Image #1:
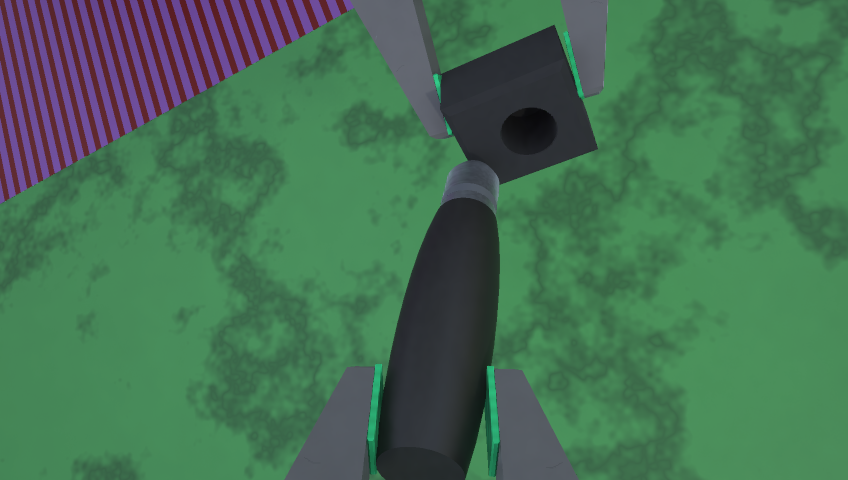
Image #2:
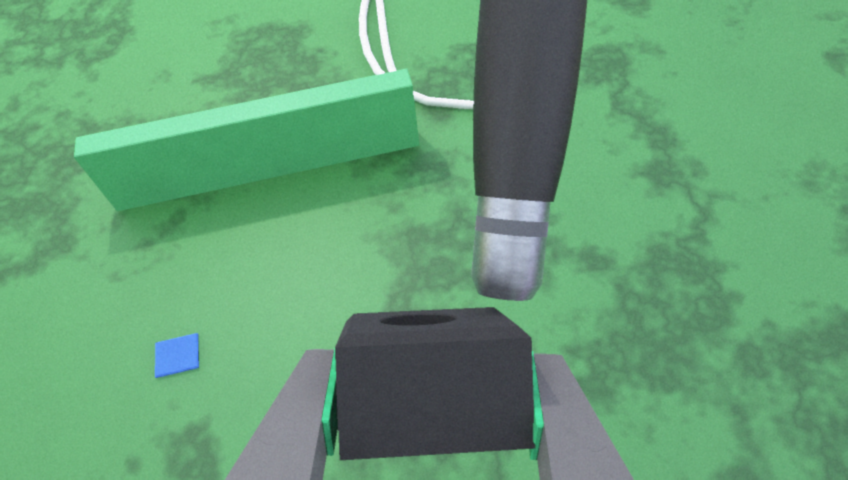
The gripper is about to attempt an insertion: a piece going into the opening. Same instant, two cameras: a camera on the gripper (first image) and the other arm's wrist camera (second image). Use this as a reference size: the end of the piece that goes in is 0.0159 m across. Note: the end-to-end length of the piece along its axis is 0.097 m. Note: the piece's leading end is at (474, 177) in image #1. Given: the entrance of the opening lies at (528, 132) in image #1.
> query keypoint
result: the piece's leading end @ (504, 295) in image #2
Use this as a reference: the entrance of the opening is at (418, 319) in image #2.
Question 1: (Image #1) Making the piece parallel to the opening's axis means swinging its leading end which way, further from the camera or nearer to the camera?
nearer

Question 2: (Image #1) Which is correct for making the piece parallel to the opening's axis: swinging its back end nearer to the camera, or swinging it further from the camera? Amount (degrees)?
further, 3°

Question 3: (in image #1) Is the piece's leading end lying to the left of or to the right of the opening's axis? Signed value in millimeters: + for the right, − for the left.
-17.4

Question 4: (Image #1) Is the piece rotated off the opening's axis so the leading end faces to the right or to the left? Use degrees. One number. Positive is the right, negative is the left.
8

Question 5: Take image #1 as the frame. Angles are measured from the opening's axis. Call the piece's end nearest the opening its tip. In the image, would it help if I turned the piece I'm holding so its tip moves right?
No

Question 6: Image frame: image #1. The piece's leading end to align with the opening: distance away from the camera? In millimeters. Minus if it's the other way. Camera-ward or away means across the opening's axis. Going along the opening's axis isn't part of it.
-11.0

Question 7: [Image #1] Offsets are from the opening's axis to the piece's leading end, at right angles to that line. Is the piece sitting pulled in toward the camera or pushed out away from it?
Pushed out away from the camera, 11.0 mm.

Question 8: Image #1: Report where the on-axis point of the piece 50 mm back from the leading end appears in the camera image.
(452, 296)

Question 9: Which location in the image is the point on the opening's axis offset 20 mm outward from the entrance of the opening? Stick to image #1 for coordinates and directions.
(536, 173)

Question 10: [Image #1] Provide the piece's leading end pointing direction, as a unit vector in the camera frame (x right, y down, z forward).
[0.16, -0.65, 0.74]

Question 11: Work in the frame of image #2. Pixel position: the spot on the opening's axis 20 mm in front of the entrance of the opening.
(414, 225)

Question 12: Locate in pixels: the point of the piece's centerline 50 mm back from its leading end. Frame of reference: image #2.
(526, 67)

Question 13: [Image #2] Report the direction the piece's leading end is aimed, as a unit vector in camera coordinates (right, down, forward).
[-0.08, 0.99, 0.10]

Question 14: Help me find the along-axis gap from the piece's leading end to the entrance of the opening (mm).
3.6 mm

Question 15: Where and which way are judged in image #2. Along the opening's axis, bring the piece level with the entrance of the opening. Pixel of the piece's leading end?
(505, 311)

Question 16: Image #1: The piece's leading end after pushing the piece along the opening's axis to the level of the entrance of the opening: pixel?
(473, 170)

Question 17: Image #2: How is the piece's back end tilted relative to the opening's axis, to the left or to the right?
right

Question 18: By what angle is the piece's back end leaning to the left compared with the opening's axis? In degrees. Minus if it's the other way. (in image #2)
-7
